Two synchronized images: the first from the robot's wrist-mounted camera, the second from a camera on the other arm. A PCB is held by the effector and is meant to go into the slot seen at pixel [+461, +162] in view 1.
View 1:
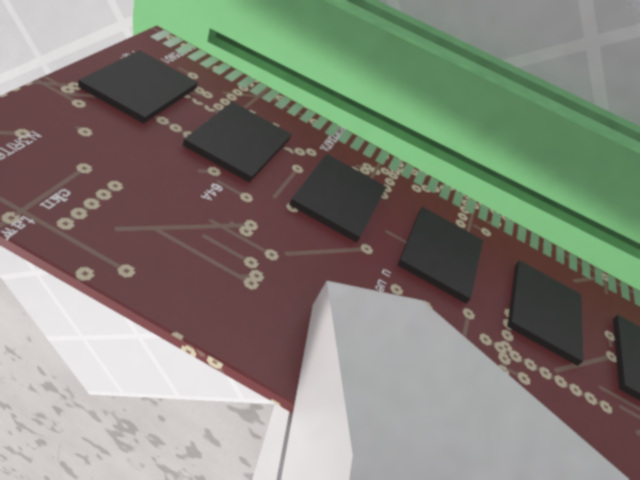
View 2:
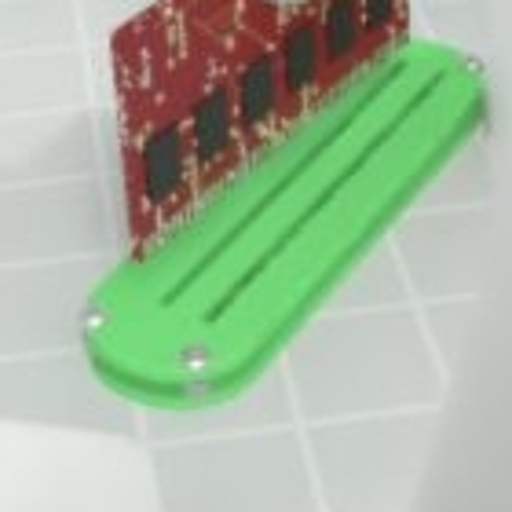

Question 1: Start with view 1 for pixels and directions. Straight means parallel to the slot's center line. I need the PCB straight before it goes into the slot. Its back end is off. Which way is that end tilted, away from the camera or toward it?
Toward the camera.

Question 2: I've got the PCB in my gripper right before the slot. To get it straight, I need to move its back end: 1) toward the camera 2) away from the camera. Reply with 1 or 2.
2

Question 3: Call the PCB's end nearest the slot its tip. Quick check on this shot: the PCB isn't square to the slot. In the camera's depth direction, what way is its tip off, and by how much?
Away from the camera, 2°

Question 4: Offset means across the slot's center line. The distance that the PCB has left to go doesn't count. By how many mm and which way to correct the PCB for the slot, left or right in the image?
3.6 mm right

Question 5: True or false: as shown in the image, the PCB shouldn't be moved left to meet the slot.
True

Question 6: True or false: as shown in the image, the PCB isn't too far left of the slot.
False

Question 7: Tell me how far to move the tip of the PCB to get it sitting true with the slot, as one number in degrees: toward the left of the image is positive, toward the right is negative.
-2°

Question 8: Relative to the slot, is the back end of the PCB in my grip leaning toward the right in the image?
Yes

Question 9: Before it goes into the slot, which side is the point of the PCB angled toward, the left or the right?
It's angled toward the left.

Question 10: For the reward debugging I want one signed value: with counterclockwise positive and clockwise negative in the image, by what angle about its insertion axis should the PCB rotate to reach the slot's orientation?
3°

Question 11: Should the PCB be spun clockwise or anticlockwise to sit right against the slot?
anticlockwise

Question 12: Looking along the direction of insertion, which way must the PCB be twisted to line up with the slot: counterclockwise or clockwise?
counterclockwise
